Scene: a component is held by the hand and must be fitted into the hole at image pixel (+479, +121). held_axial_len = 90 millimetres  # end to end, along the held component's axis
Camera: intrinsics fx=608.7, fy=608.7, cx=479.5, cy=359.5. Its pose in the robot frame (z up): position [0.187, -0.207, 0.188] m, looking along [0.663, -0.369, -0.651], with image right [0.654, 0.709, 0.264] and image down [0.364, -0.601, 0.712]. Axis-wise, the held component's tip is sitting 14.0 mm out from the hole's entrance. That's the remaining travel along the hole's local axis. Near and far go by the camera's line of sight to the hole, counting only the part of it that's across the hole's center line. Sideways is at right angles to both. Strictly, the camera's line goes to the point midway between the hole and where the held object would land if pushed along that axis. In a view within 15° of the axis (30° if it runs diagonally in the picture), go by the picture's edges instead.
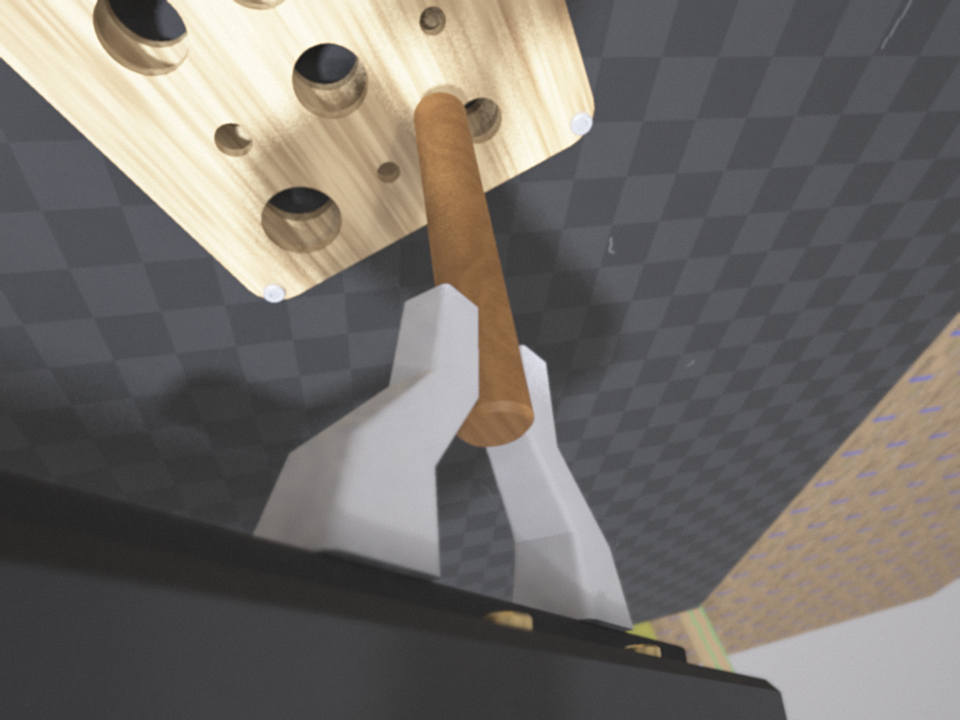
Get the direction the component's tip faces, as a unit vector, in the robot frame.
[0.02, 0.16, -0.99]
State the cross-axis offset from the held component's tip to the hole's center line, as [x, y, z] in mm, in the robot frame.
[16.8, 3.3, 0.0]
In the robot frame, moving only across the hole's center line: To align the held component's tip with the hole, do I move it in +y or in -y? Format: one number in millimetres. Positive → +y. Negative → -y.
3.3
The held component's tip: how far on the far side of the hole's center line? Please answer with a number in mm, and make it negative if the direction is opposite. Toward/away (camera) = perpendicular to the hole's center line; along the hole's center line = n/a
-15.1
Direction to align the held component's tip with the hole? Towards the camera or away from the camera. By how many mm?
Away, 15.1 mm
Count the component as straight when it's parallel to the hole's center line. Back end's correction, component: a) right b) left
a
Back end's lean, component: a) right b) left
b
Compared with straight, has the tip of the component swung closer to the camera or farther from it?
closer
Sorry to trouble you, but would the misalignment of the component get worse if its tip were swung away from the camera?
No
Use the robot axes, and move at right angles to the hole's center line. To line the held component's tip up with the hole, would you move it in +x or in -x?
+x
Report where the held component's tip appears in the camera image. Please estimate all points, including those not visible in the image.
(439, 114)
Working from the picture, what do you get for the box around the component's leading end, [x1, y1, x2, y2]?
[418, 94, 460, 134]
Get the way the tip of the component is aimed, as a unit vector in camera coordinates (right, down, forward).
[-0.14, -0.79, 0.60]
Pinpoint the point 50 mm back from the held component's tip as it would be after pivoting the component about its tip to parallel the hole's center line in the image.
(497, 231)
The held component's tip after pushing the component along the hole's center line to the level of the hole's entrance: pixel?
(427, 90)
